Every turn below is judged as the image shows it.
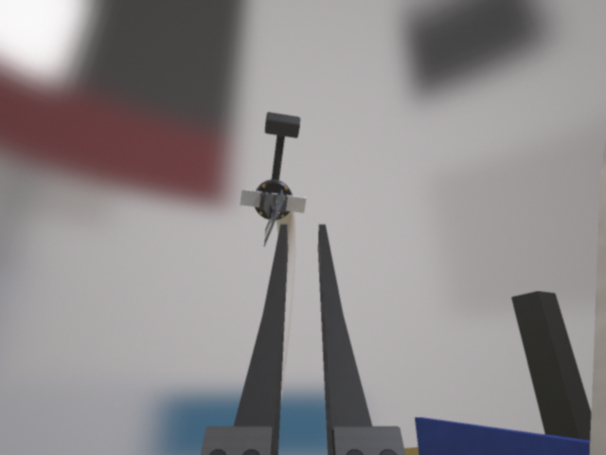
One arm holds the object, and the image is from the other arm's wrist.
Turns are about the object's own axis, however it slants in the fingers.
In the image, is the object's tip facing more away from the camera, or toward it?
toward
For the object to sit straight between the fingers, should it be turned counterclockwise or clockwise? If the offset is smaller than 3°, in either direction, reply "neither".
counterclockwise
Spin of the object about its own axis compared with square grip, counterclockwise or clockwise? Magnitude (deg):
clockwise, 16°
